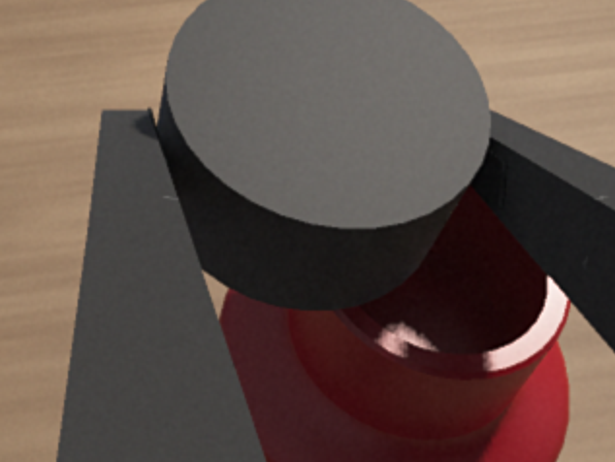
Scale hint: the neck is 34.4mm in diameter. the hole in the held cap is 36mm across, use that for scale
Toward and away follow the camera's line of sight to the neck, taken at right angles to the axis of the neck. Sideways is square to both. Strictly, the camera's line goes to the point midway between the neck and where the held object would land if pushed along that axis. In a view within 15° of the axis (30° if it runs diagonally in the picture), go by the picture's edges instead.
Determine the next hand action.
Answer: Tilt the held cap's top 3° left, pivoting on its bottom. Move the held cap 21.5 mm right and 2.3 mm closer to the camera. Then push it straight on.

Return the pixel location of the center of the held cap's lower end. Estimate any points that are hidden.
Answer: [293, 180]

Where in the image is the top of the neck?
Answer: [439, 257]

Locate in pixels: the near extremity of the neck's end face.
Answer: [407, 359]

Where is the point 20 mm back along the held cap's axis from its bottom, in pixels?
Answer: [324, 93]

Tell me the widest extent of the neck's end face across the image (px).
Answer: 263 px

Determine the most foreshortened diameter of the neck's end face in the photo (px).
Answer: 199 px

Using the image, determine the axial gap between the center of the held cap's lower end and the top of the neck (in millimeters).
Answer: 1.2 mm

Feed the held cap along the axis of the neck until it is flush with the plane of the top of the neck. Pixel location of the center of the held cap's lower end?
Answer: [291, 185]

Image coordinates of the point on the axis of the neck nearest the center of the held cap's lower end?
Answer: [441, 252]
